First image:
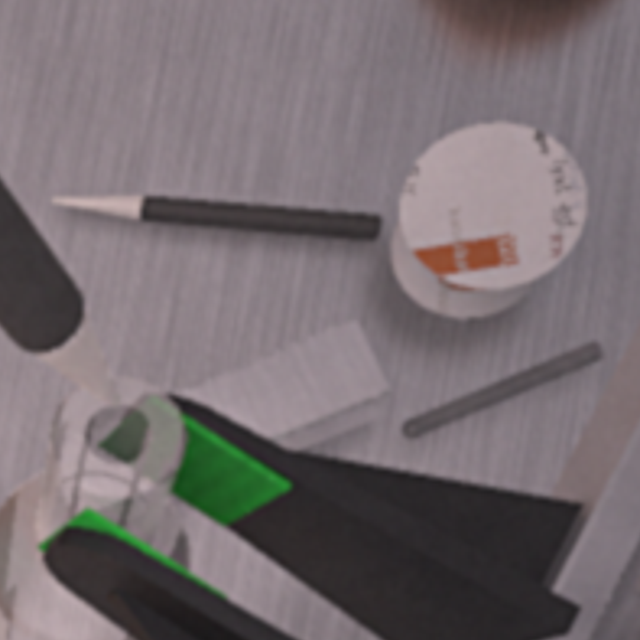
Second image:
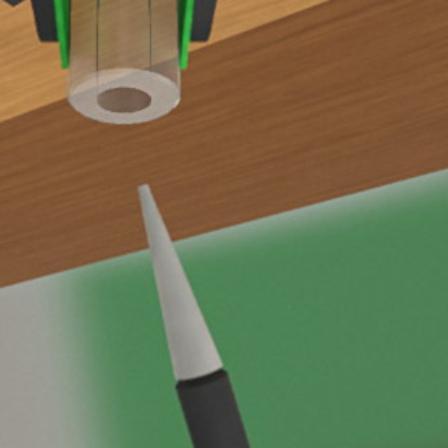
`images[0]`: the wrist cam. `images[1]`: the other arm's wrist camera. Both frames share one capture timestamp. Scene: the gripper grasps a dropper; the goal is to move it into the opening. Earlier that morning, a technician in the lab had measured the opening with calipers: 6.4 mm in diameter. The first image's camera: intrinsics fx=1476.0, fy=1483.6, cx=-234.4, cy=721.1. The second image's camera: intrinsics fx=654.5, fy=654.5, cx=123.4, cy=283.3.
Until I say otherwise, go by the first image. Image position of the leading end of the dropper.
[114, 401]

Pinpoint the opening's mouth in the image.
[118, 434]

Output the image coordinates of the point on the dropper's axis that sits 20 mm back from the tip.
[55, 326]

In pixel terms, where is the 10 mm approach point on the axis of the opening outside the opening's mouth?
[131, 385]

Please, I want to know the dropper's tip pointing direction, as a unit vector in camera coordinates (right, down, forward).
[0.44, 0.10, 0.89]

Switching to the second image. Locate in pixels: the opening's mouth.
[123, 100]

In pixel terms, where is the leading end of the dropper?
[142, 185]

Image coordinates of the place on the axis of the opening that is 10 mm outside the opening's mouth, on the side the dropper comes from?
[123, 183]

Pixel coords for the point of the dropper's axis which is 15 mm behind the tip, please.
[180, 312]

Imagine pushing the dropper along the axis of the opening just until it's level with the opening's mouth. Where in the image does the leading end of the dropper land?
[142, 103]

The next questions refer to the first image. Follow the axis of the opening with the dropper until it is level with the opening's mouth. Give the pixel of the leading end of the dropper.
[103, 449]

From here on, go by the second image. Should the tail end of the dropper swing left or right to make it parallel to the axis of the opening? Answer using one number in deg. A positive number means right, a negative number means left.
-17

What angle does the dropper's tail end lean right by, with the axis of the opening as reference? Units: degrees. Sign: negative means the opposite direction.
17

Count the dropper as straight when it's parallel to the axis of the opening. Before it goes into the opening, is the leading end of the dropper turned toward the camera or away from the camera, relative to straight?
toward

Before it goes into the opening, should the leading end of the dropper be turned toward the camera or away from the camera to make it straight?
away

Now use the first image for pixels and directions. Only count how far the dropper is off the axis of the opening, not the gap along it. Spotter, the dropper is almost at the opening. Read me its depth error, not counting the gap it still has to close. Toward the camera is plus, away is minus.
+1.9 mm

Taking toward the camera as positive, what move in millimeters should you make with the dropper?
-1.9 mm
